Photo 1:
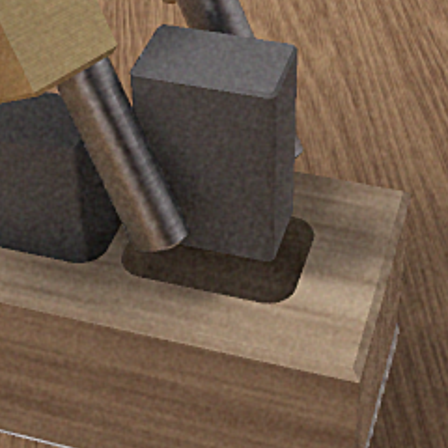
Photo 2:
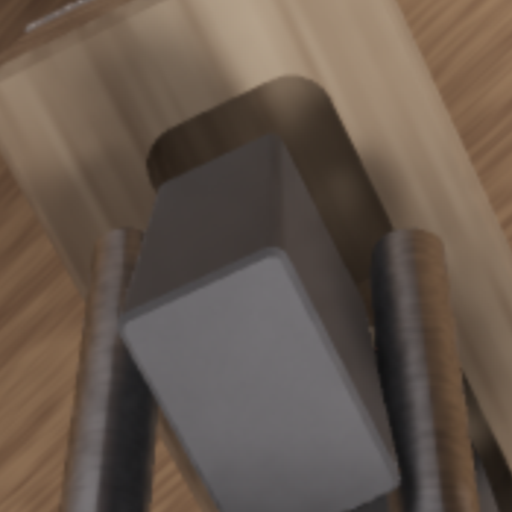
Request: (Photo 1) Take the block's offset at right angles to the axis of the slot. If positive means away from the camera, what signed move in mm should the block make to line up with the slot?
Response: -3.2 mm

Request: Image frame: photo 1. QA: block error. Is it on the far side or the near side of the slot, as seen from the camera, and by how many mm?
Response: Far side, 3.2 mm

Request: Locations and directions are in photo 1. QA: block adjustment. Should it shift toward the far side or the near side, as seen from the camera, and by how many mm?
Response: Near side, 3.2 mm

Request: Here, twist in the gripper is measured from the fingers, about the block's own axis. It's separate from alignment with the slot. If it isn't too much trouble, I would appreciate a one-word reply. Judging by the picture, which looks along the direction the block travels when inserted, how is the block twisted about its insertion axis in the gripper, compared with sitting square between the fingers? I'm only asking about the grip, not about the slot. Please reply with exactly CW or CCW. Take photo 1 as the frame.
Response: CCW

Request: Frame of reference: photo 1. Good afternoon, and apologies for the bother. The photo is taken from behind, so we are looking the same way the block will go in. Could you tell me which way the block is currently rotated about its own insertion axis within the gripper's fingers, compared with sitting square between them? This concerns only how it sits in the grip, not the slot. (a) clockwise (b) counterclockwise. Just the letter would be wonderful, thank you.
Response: b

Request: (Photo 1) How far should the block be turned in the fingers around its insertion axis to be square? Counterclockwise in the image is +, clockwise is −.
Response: -26°
